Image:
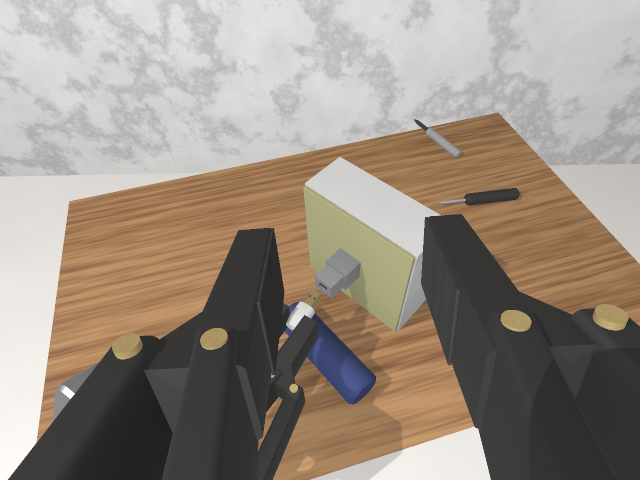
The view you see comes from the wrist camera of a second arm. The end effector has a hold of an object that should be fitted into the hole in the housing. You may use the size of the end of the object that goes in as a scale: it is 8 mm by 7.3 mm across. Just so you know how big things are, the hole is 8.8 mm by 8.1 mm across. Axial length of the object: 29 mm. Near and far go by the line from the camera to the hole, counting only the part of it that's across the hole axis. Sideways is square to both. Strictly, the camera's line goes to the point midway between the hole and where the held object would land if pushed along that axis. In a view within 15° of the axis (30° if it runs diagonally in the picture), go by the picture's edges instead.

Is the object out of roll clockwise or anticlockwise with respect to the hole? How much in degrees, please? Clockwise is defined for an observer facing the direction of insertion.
Can't tell exactly from this view: probably between 27 deg clockwise and 12 deg anticlockwise. A closer look or another angle would help.
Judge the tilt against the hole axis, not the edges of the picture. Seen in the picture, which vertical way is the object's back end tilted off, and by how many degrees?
Down, 10°
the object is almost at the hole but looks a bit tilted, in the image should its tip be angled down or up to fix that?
its tip should be angled down.
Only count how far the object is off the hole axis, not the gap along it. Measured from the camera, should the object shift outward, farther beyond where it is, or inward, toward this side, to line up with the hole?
Outward
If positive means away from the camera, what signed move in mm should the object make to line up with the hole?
+4.8 mm
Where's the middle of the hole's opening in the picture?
[323, 287]
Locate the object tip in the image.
[317, 293]
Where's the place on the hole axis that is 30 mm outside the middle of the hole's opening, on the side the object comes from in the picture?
[292, 316]
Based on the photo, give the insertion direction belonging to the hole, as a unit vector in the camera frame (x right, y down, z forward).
[0.68, -0.59, 0.43]
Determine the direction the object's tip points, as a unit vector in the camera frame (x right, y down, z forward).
[0.53, -0.67, 0.52]
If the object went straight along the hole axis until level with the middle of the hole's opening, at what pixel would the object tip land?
[325, 286]
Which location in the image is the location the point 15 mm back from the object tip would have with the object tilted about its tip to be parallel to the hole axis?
[301, 308]
